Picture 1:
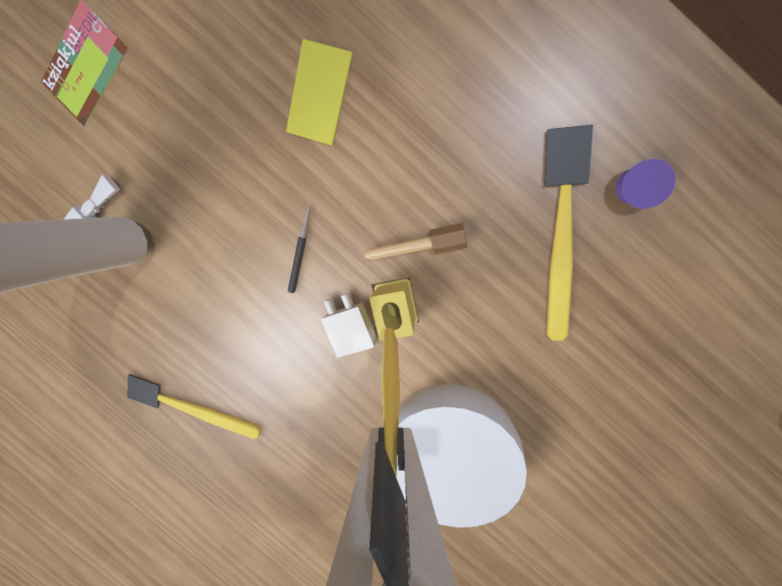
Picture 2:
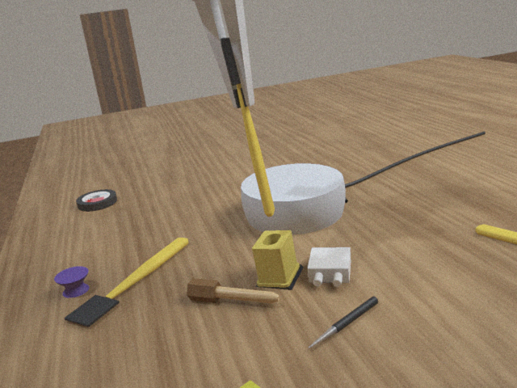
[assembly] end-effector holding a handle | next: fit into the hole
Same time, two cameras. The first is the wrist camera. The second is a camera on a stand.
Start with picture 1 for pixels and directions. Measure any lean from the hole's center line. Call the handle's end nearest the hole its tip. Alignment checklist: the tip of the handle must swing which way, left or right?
right

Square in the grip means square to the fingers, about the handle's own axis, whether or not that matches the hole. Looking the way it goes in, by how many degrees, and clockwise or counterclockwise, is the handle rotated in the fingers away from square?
It's rotated 17° counterclockwise away from square.

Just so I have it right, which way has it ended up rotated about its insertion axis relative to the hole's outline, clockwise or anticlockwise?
Anticlockwise

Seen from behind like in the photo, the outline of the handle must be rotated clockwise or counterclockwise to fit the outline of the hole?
clockwise

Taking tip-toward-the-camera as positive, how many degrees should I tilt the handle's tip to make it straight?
-2 degrees

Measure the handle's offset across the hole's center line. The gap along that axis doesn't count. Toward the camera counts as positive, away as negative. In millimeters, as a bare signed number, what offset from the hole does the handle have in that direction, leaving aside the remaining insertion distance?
-7.1

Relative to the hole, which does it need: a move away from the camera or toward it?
toward

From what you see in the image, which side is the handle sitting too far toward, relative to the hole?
The right
